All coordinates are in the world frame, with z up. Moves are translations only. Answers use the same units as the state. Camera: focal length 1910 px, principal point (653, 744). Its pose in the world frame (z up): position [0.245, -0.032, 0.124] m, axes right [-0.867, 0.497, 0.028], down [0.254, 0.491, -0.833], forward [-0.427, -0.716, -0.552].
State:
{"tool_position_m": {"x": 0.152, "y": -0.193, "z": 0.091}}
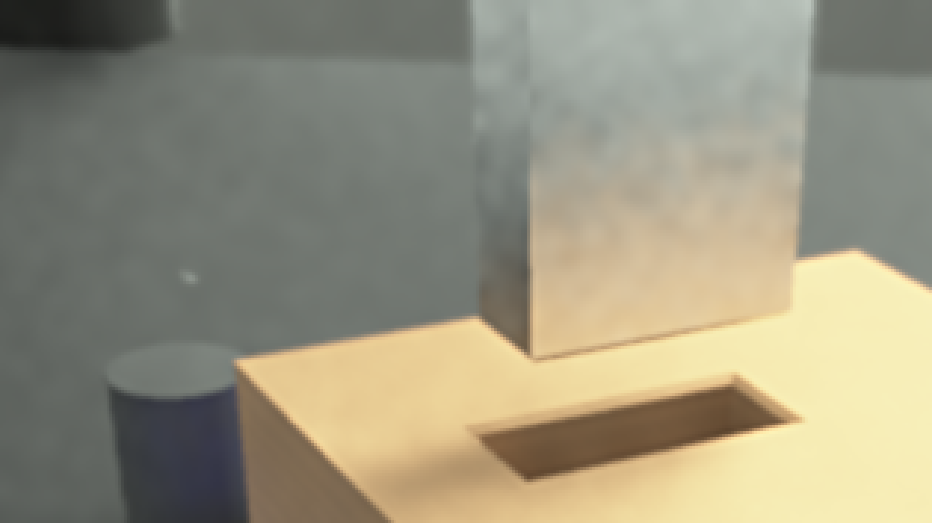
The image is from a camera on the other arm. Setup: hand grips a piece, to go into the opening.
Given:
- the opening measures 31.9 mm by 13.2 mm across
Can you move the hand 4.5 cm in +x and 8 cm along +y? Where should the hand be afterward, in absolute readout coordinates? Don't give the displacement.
{"x": 0.197, "y": -0.113, "z": 0.091}
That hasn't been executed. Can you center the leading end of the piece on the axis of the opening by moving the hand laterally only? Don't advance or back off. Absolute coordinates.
{"x": 0.152, "y": -0.193, "z": 0.091}
